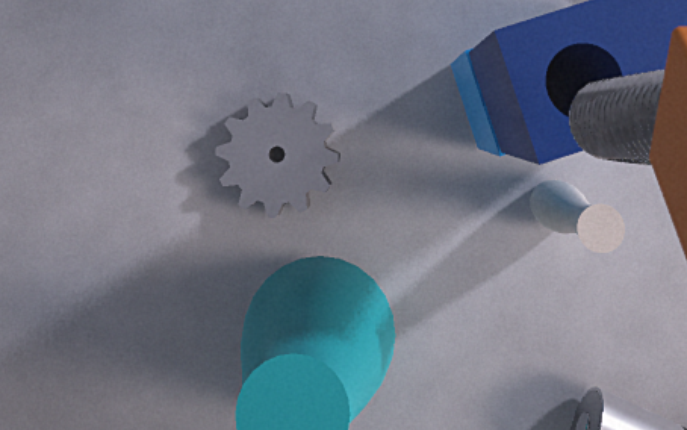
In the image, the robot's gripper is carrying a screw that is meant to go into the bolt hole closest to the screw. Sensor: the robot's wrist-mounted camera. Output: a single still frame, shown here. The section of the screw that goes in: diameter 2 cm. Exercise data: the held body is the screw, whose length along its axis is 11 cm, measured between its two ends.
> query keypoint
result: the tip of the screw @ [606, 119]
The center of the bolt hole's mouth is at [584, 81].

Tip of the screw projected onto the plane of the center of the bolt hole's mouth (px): [587, 119]
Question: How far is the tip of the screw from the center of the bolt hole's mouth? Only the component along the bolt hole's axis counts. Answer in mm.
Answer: Can't tell exactly from nearly end-on: about 15 to 37 mm. A look from the side would help.
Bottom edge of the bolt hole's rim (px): [585, 121]
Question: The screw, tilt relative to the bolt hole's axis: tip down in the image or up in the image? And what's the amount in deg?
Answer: 0°
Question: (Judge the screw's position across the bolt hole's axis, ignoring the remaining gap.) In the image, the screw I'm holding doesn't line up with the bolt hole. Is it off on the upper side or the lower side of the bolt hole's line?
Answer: lower
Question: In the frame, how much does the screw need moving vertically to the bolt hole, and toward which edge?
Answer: 10.1 mm, toward the top edge
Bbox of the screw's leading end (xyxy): [570, 82, 641, 157]
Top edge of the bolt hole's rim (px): [582, 42]
